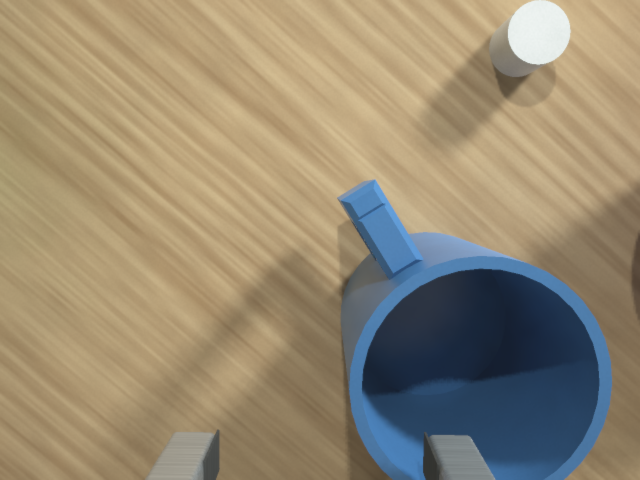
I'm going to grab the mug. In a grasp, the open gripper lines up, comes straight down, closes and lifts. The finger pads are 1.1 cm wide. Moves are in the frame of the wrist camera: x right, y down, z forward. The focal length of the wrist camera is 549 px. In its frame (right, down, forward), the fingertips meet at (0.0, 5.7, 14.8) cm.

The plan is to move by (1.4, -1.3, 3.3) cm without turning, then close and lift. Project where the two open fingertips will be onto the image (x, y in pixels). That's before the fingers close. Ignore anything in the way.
(278, 371) and (445, 372)

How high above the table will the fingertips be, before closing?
5.5 cm

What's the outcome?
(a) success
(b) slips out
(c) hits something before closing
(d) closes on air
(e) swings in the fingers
a

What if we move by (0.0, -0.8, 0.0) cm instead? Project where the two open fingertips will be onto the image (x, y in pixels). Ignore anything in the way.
(219, 421) and (423, 423)
